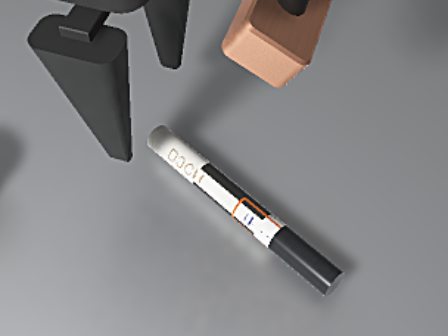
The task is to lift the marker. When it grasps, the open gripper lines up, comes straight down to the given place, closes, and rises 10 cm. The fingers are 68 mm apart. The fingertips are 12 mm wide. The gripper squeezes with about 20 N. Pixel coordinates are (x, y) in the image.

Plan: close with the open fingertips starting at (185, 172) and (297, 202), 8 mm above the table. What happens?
A finger hits the marker on the way in.
